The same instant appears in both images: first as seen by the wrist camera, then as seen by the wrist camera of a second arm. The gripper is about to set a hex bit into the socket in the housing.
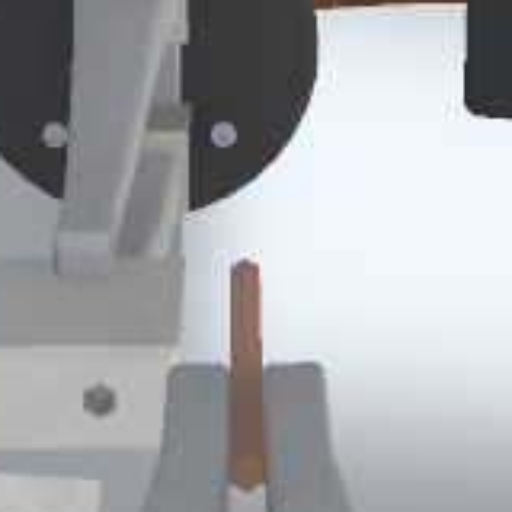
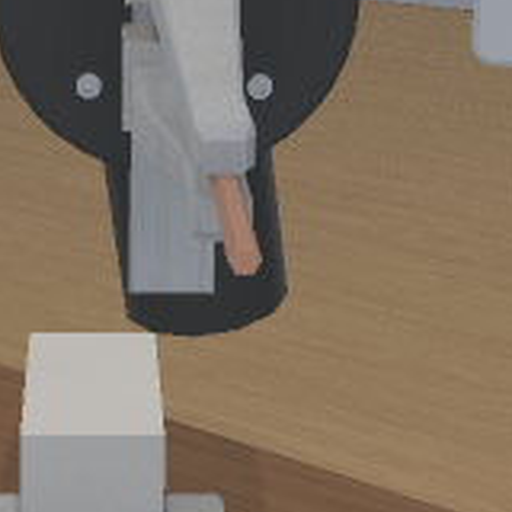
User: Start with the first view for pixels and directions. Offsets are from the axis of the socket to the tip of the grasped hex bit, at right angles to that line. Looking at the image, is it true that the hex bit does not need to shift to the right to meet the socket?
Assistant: Yes
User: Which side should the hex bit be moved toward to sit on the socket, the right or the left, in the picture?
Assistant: left
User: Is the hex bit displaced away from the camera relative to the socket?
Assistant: No
